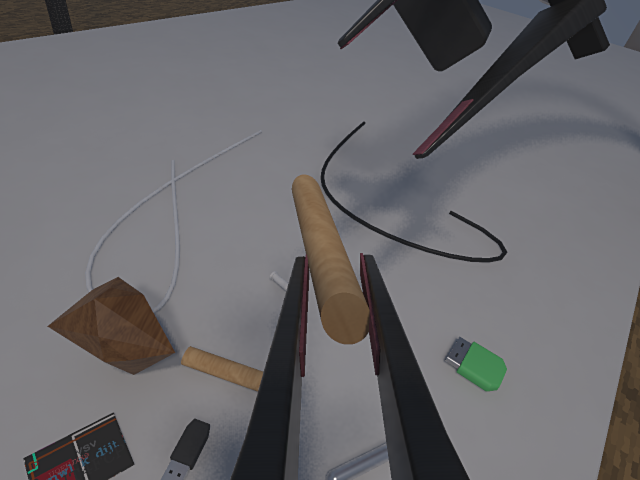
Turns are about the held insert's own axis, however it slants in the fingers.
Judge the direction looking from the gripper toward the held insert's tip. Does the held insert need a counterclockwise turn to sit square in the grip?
no
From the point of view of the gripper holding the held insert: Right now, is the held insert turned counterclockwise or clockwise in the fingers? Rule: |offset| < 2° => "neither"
counterclockwise
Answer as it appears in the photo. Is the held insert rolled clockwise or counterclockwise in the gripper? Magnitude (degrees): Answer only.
18° counterclockwise
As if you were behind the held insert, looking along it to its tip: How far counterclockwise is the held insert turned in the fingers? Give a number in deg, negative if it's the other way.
18
